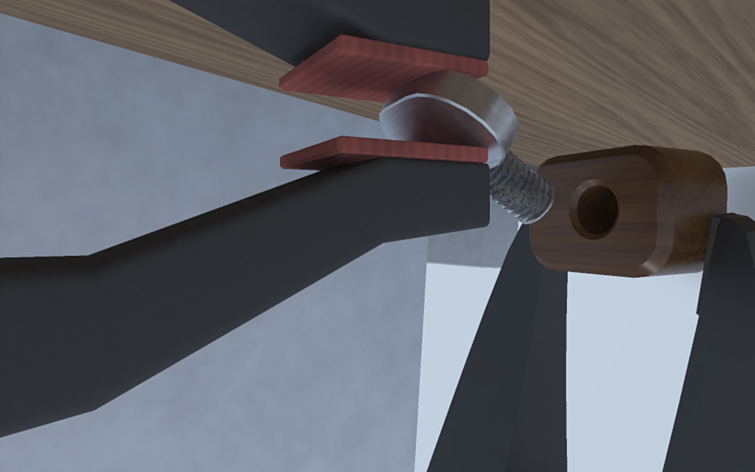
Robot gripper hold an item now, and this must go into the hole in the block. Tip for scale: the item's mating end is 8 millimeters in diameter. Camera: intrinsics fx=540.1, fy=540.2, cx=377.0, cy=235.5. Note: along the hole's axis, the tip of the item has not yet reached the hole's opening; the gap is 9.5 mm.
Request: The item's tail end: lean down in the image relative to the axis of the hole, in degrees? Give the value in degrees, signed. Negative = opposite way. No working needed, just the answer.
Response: -34

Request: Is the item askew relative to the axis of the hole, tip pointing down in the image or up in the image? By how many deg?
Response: 34° down

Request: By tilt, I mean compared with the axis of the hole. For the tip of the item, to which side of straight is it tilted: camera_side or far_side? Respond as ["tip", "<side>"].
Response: ["tip", "camera_side"]

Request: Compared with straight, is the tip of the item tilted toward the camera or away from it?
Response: The tip is tilted 8° toward the camera.

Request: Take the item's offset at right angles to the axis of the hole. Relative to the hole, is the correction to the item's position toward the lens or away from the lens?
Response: Toward the lens

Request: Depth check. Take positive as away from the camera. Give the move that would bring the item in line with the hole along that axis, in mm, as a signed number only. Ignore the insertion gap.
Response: -4

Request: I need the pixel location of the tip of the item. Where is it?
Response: [537, 205]

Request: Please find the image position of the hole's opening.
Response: [593, 209]

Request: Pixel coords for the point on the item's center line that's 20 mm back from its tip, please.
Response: [451, 133]

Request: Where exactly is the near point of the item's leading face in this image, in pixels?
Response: [553, 204]

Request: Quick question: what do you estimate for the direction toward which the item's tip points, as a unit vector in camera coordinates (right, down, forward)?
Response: [0.77, 0.55, 0.33]

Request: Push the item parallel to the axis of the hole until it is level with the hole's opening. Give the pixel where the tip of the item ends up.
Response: [576, 206]
